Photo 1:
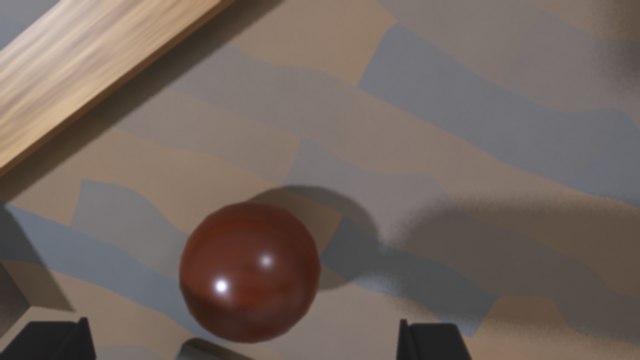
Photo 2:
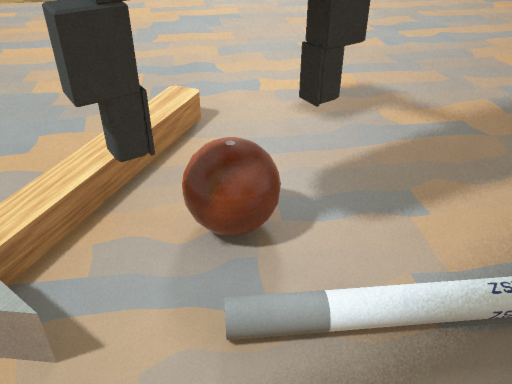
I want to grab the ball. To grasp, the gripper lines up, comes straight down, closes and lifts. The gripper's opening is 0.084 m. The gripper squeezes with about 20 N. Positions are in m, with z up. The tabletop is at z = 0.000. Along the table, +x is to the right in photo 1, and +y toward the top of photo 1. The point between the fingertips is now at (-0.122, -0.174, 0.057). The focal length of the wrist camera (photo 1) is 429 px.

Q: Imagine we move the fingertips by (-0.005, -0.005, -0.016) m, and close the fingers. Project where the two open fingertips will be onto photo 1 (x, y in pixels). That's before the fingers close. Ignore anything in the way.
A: (103, 312) and (370, 314)

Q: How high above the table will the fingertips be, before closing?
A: 0.041 m

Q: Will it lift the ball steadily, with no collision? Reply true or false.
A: false

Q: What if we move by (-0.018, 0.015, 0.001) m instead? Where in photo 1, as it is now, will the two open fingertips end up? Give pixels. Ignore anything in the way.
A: (10, 296) and (335, 298)

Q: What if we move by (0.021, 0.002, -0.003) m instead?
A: (172, 323) and (470, 325)

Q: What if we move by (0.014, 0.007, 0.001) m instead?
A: (137, 320) and (451, 322)

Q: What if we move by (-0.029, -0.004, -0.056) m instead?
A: (89, 245) and (299, 247)

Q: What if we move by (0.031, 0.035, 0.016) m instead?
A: (172, 258) and (567, 261)

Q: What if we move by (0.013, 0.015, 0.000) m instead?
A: (132, 290) and (451, 292)

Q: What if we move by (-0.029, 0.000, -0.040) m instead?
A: (64, 258) and (297, 260)
